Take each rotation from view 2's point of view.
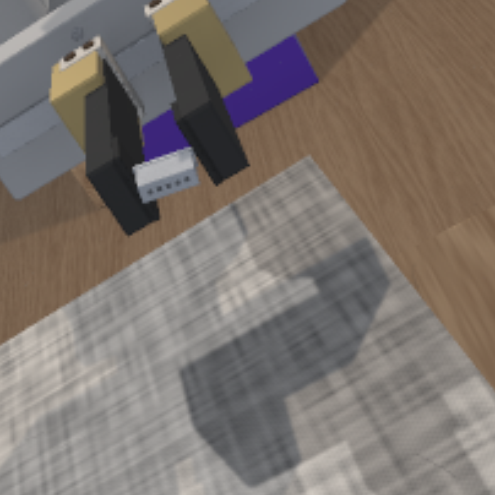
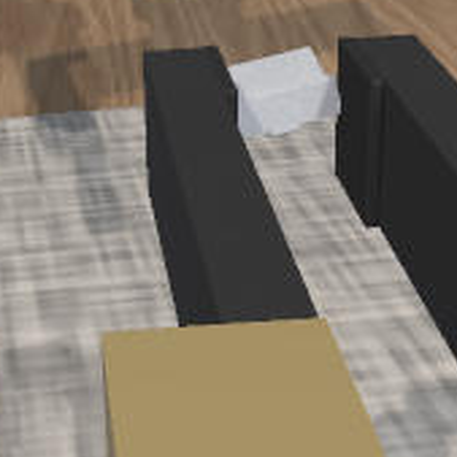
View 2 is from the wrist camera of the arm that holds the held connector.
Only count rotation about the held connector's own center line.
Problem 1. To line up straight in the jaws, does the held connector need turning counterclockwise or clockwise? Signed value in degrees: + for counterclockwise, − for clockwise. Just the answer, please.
-11.9
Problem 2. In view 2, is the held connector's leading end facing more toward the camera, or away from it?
Away
